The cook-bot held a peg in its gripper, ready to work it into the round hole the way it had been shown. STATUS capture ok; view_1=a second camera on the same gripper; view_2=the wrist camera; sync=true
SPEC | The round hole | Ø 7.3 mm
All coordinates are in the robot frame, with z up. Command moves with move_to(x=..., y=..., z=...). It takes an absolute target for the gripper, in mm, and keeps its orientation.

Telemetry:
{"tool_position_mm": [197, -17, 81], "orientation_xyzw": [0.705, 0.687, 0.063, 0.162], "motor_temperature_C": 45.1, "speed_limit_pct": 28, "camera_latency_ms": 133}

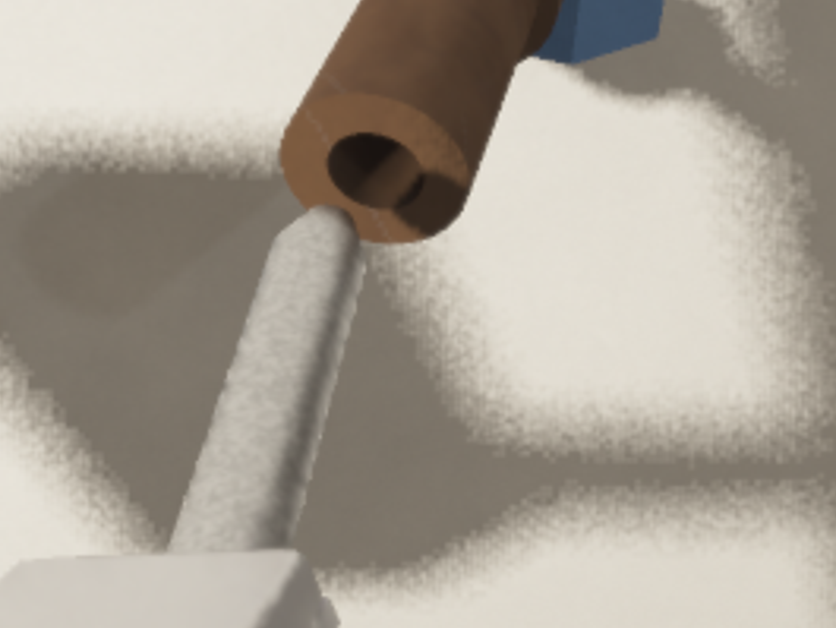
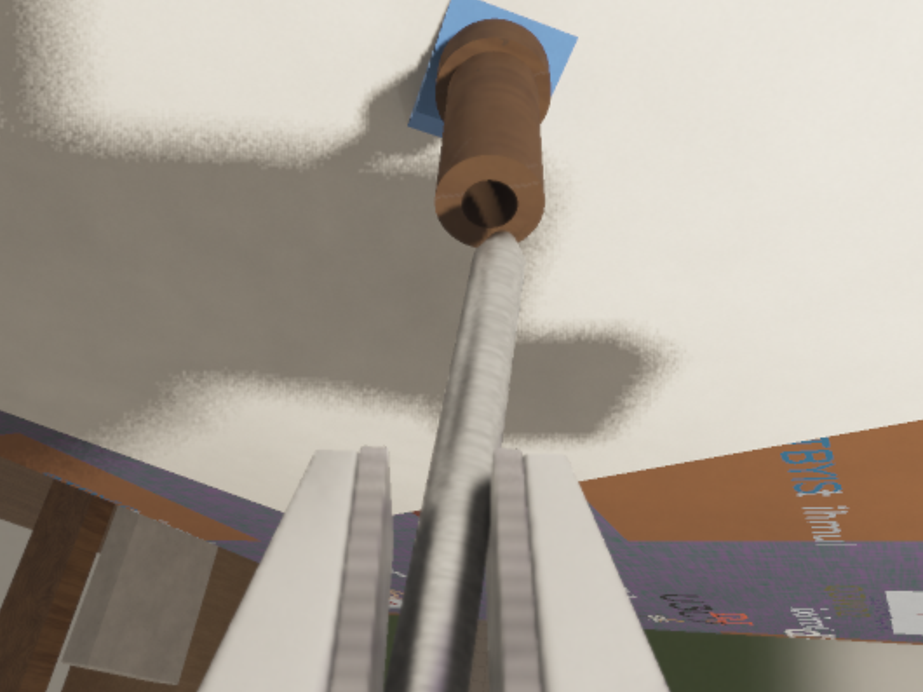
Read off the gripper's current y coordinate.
-17
